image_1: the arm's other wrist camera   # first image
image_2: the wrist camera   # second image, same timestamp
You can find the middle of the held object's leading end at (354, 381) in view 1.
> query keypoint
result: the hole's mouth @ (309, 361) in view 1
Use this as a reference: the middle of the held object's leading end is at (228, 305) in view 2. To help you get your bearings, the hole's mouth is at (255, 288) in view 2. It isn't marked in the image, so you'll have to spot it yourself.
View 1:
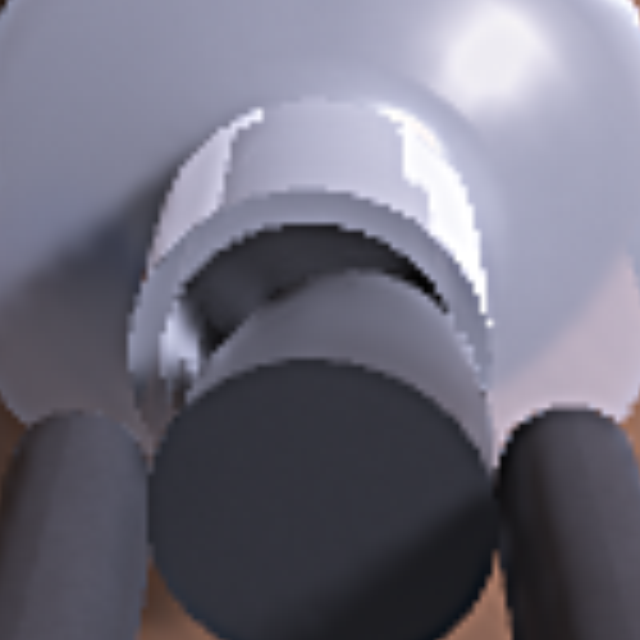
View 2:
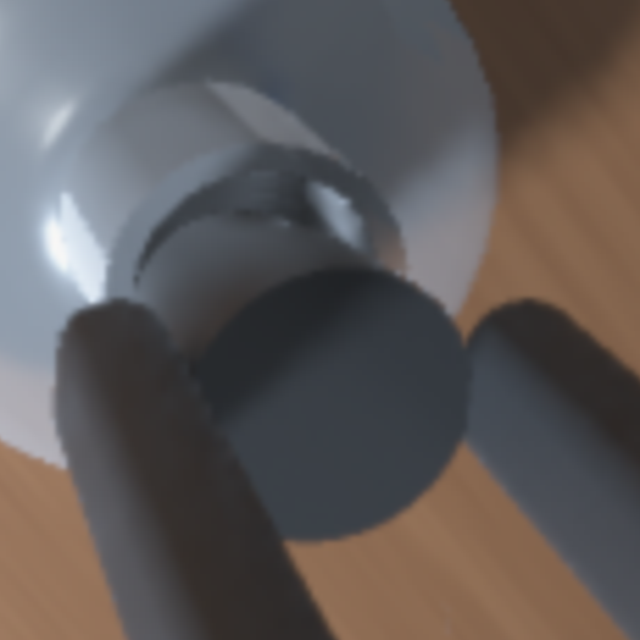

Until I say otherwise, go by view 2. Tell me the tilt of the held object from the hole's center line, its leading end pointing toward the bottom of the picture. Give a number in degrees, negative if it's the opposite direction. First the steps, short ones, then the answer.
Leading end at (228, 305)
20 mm back along its center line: (316, 394)
If it were straight, that would be at (293, 395)
The difference has a component of 0.0 px toward the bottom of the picture
At about 11.24 px/mm, that's 0.0 / 11.24 = 0.0 mm
Its back end leans asin(0.0 / 20) = 0° that way
Final answer: 0
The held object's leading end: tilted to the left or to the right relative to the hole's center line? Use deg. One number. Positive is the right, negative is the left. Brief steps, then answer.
Leading end at (228, 305)
20 mm back along its center line: (316, 394)
If it were straight, that would be at (293, 395)
The difference has a component of 23.2 px to the right
At about 12.13 px/mm, that's 23.2 / 12.13 = 1.9 mm
Its back end leans asin(1.9 / 20) = 5° that way, so its leading end points to the left
Final answer: -5
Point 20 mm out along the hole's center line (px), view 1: (302, 478)
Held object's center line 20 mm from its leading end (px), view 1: (324, 503)
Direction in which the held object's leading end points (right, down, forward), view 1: [0.09, -0.39, 0.92]
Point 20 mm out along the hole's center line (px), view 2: (322, 373)
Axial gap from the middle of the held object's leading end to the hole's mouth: 4.0 mm
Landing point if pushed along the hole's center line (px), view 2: (217, 290)
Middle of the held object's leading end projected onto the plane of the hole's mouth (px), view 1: (355, 360)
